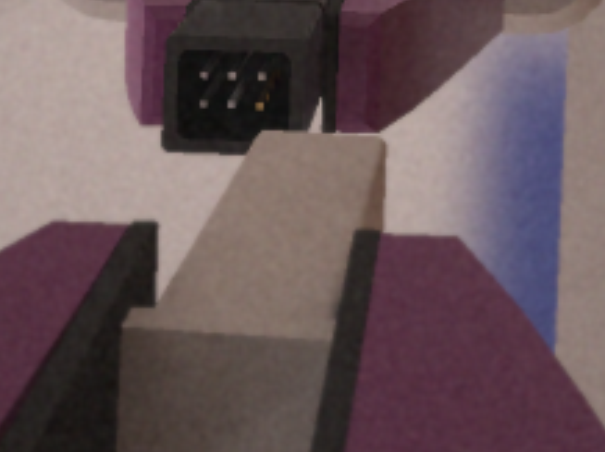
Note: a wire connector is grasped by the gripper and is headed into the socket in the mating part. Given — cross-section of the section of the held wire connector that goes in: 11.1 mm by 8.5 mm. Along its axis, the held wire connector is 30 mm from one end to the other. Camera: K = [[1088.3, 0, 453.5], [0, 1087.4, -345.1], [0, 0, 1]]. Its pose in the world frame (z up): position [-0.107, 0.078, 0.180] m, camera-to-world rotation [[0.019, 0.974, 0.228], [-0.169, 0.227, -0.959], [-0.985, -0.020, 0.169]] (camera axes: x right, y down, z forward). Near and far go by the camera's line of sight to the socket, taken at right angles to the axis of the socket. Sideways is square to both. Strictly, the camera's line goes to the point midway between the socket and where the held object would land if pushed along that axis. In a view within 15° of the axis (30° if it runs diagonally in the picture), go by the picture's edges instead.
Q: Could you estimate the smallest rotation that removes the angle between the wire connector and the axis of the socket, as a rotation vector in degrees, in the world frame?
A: [-3, -1, 0]
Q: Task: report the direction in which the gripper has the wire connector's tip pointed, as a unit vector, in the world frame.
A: [0.27, -0.96, 0.11]
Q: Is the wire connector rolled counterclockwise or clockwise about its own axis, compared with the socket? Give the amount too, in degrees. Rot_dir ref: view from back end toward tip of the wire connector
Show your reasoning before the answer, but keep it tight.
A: Across its tip, its midline runs from (255,179) to (385,186)
Matched to the socket, that would run from (255,179) to (385,186)
So it's rolled about 0°
So: 0°
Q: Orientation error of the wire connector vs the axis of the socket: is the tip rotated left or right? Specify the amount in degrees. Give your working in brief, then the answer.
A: Tip at (320,183)
20 mm back along its center line: (265,316)
If it were straight, that would be at (279,317)
The difference has a component of 13.3 px left
At about 15.22 px/mm, that's 13.3 / 15.22 = 0.9 mm
Its back end leans asin(0.9 / 20) = 3° that way, so its tip points right
So: 3° right
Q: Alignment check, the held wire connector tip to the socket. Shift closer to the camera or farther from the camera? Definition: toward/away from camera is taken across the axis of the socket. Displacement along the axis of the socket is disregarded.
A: Farther
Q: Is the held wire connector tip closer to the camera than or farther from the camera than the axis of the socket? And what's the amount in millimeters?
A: 5.0 mm closer
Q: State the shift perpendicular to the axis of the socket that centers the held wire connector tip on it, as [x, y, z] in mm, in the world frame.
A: [0.0, 1.9, 11.6]
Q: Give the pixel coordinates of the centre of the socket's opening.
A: (233,95)
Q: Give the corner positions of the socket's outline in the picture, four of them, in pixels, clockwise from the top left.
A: (178,48), (291,53), (288,143), (175,138)
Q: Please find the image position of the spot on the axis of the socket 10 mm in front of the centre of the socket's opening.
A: (210,134)
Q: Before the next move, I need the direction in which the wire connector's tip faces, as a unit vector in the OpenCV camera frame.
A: [0.06, 0.04, 1.00]
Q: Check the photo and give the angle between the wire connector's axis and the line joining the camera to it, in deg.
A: 25
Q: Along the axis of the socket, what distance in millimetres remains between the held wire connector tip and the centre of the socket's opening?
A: 20.6 mm
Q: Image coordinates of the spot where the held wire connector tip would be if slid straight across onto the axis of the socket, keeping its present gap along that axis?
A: (180,184)
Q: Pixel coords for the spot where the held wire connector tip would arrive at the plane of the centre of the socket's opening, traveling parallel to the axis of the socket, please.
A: (347,94)
